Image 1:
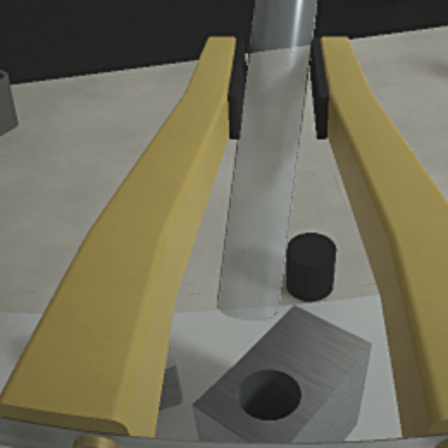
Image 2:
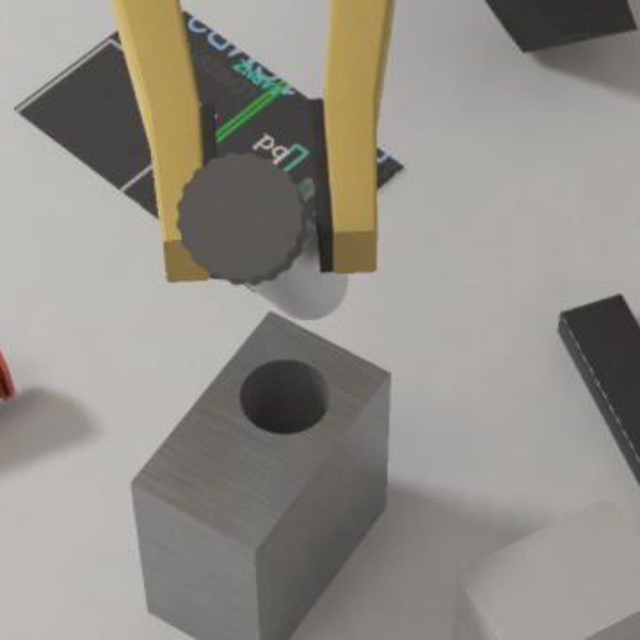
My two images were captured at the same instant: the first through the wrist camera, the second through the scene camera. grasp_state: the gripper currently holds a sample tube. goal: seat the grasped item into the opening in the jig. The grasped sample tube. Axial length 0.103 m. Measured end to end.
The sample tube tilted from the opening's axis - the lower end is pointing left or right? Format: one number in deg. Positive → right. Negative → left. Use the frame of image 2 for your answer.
+6
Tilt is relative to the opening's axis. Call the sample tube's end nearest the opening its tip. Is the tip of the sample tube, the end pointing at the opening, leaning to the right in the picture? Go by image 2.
Yes
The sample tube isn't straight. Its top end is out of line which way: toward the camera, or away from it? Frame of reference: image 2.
toward
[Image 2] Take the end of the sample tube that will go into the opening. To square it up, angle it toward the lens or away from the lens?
Toward the lens
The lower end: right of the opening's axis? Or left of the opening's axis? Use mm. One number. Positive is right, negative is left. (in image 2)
+5.3
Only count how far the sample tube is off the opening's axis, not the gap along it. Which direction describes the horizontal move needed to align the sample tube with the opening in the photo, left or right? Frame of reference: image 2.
Left
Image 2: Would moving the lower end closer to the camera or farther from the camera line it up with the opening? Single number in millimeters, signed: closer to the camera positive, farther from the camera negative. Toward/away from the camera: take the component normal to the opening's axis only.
+0.1
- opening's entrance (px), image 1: (269, 394)
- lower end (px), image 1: (246, 311)
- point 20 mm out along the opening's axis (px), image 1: (268, 356)
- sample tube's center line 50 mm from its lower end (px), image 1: (271, 118)
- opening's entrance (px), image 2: (284, 396)
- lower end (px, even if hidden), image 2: (308, 280)
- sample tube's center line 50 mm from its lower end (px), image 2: (279, 253)
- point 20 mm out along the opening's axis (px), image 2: (283, 340)
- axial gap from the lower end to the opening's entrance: 39.3 mm
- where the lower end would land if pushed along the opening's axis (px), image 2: (310, 395)
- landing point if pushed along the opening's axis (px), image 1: (251, 393)
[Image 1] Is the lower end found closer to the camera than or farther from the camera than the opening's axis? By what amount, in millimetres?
farther, 0.4 mm
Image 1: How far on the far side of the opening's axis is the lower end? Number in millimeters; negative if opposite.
+0.4
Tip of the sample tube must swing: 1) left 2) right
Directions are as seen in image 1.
2
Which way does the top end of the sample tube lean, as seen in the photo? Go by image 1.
Right
